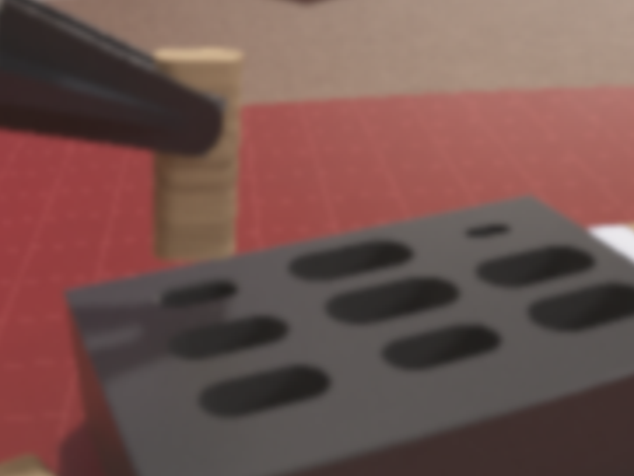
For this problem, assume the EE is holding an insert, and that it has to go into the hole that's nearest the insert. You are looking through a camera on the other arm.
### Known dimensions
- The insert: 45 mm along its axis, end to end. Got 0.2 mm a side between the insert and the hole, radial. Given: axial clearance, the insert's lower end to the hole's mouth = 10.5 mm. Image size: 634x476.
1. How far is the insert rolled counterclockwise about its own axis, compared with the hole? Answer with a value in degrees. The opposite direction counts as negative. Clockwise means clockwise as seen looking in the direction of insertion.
-5
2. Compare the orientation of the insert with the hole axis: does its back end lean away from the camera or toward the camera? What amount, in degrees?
1 degree away
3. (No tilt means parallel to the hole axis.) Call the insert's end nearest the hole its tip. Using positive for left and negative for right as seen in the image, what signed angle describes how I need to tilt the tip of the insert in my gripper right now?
-7°
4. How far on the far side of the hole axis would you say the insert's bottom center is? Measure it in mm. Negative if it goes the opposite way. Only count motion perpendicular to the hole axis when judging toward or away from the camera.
0
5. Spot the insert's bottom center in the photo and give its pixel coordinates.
(192, 251)
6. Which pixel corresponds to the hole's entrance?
(198, 292)
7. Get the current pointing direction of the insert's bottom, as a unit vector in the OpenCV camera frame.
[-0.02, 0.90, 0.43]
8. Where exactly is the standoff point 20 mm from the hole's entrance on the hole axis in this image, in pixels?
(191, 212)
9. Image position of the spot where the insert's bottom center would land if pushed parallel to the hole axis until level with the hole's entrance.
(196, 292)
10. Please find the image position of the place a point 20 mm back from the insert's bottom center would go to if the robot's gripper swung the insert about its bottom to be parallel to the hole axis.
(184, 169)
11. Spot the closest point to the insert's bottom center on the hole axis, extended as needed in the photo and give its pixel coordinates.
(194, 251)
